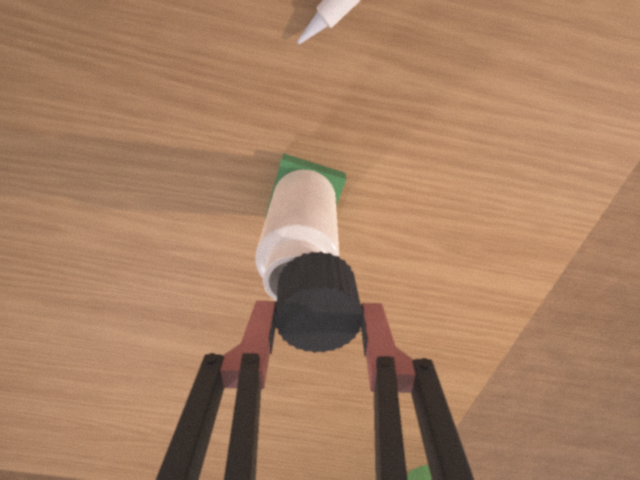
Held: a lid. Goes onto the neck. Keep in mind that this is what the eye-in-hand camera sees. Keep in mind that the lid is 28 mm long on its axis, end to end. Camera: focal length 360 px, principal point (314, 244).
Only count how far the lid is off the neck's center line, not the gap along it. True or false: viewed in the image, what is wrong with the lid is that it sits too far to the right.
True
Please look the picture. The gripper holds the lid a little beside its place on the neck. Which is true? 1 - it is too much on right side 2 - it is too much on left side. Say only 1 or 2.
1
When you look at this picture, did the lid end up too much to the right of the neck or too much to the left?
right
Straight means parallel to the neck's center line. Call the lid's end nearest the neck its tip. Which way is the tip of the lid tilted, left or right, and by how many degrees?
Left, 3 degrees
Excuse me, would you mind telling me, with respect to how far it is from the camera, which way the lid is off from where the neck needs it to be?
Too near the camera
